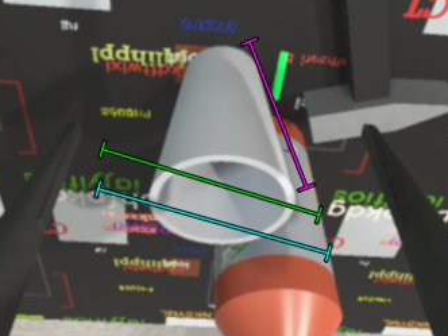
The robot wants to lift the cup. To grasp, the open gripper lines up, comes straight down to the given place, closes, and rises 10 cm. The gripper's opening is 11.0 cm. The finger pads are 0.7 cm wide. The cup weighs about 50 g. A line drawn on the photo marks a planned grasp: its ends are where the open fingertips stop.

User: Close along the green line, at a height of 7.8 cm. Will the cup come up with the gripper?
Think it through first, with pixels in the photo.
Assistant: Open fingertips: [102, 149] and [318, 214]
Way in: clear.
The fingers overlap it by 1.0 cm from their tips.
Width at the pads: 6.3 cm
Once gripped, the pads press on it head-on.
Weight: about 50 g
Center of mass: [221, 126], 0.1 cm horizontally from the middle of where it's gripped
The pads can hold that.
Answer: Yes
